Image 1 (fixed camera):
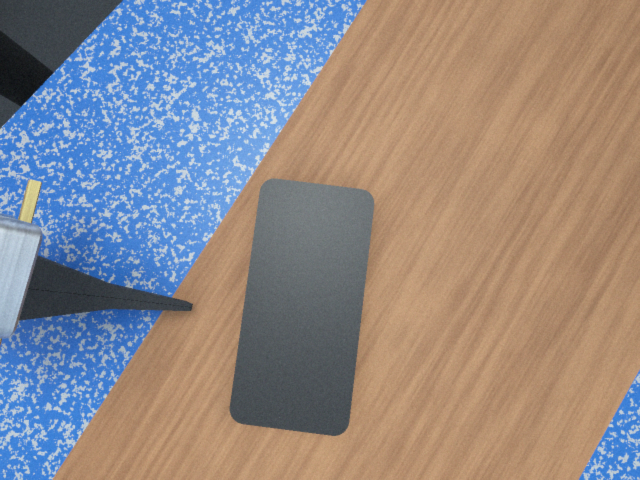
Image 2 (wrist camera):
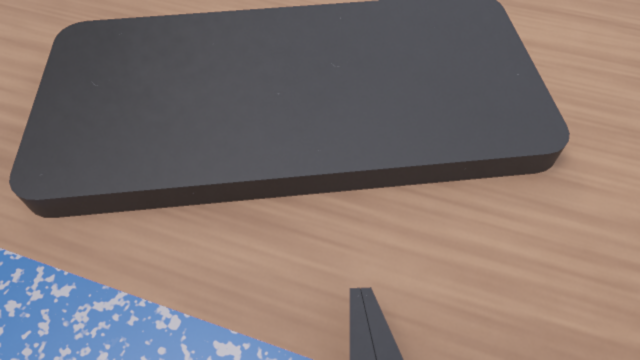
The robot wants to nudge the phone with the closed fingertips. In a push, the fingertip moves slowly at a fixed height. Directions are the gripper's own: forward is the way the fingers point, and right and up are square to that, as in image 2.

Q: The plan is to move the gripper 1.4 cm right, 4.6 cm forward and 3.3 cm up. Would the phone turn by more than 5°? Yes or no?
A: Yes

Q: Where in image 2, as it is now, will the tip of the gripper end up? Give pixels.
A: [390, 120]

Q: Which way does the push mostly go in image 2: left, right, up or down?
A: up

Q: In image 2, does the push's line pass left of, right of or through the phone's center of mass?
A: Right of it
